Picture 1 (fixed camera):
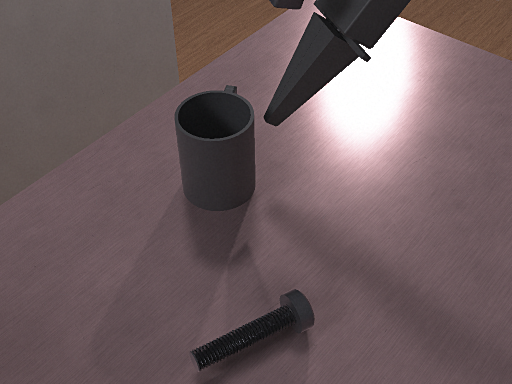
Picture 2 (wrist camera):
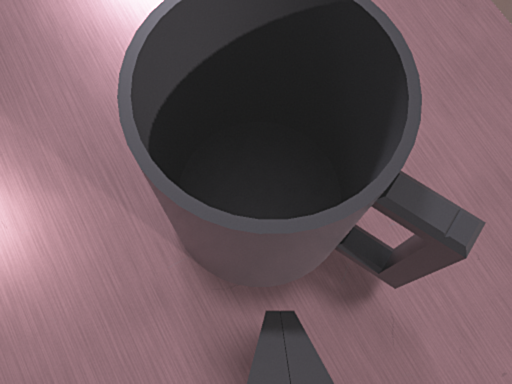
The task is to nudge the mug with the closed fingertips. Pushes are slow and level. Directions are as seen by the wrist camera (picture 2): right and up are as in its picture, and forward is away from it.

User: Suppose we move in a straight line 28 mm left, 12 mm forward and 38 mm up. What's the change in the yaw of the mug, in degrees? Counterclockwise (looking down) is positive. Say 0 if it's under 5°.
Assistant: -24

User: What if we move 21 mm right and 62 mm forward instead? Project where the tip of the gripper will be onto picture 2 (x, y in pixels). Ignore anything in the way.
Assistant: (322, 289)

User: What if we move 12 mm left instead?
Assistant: (238, 332)

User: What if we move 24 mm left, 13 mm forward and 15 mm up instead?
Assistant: (200, 271)

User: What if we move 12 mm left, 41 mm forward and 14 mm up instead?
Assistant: (242, 263)

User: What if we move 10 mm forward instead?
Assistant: (277, 322)
